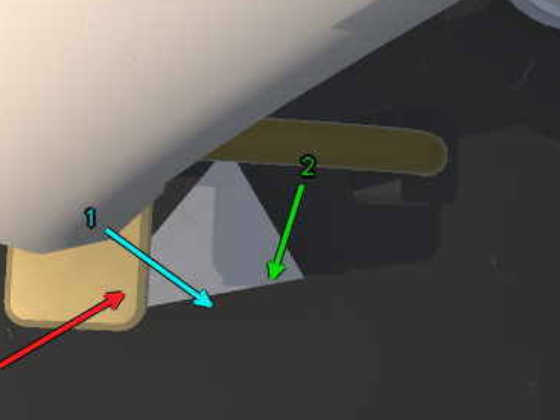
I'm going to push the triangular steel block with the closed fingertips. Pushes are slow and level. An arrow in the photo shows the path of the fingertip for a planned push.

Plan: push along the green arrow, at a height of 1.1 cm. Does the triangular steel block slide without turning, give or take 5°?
No
